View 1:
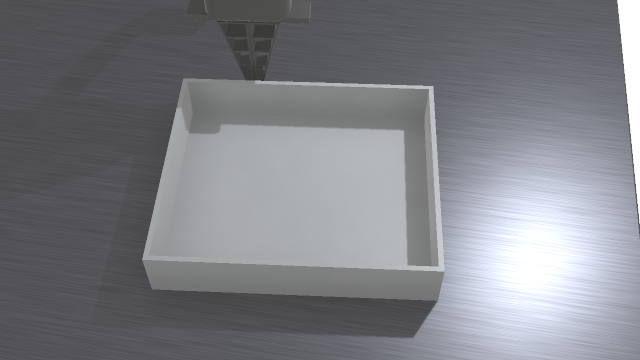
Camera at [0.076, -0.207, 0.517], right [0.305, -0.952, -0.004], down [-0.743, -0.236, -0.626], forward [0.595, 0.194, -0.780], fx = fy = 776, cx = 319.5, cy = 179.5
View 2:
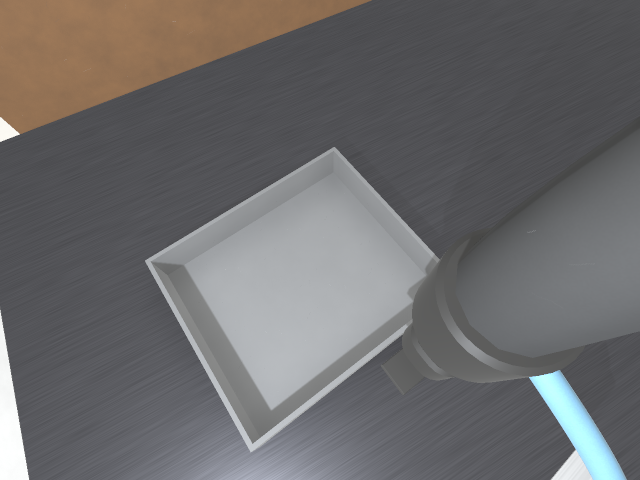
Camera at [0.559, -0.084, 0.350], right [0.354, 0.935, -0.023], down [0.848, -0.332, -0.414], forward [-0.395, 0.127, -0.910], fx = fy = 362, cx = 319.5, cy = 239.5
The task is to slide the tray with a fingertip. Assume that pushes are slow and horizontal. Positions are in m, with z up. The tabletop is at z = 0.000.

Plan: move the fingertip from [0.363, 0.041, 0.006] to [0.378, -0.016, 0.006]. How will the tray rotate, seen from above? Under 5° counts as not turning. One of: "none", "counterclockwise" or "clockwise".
counterclockwise
